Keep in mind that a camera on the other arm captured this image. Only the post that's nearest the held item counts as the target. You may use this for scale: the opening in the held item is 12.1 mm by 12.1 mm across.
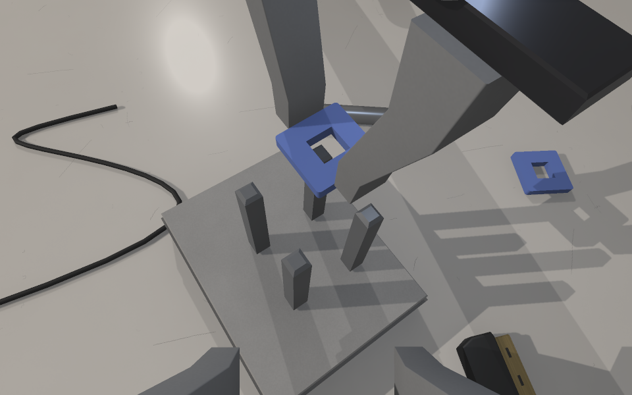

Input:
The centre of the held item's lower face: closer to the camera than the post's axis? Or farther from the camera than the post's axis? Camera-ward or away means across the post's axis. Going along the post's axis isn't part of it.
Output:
closer
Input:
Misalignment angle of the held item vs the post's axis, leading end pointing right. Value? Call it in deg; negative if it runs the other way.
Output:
3.0
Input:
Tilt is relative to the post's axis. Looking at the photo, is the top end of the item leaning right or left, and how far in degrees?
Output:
Left, 3.0°
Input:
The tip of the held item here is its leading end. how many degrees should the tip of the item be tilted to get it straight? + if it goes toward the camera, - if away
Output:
+3.3°
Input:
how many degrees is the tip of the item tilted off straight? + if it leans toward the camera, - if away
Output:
-3.3°
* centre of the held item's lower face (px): [327, 152]
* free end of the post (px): [319, 153]
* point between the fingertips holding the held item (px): [328, 146]
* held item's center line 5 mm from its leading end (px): [328, 144]
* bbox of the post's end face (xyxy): [310, 146, 327, 160]
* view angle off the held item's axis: 32.5°
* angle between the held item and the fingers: 4.4°
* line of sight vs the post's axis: 35.4°
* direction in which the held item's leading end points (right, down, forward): [0.01, 0.43, 0.90]
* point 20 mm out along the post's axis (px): [322, 120]
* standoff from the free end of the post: 3 mm
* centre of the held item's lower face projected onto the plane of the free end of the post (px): [327, 156]
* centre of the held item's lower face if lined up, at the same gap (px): [319, 148]
